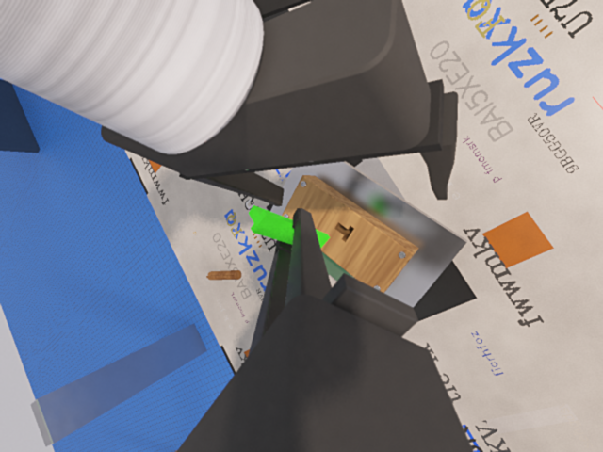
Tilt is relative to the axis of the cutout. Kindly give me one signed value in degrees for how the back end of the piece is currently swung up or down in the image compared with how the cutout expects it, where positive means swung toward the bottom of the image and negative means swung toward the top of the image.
-24°
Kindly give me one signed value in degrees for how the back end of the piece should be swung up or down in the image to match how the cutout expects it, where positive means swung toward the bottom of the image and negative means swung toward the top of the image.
+24°
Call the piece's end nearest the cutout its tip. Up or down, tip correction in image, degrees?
Up 24°
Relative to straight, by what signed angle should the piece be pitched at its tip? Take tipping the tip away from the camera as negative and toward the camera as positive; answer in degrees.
-7°
